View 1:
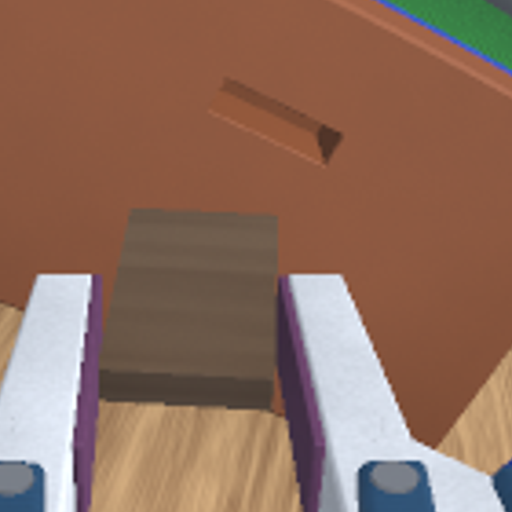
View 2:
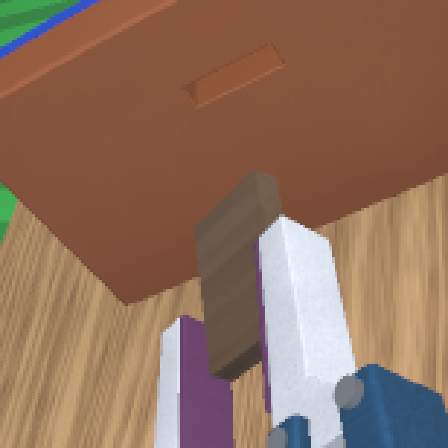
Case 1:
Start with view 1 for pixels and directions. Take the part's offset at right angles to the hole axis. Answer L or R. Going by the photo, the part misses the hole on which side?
L
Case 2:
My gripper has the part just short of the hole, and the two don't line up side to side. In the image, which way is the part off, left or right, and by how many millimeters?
Left, 14.0 mm
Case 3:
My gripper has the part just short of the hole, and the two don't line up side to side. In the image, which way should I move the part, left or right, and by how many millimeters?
Right, 14.0 mm
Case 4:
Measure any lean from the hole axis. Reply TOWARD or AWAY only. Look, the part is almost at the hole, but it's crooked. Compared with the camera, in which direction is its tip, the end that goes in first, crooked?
TOWARD
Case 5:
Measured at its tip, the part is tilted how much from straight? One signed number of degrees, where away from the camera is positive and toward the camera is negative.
-7.3°
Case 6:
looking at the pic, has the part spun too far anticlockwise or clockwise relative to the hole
anticlockwise
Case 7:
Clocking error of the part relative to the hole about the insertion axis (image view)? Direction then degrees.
CCW 25.4 deg
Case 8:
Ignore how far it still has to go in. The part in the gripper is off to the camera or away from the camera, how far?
Away from the camera, 5.3 mm.
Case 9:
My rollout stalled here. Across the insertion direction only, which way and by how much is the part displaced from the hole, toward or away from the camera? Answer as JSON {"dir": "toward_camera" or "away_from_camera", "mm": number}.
{"dir": "away_from_camera", "mm": 5.3}
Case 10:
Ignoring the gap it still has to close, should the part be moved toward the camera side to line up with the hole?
Yes
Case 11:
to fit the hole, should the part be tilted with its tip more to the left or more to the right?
left
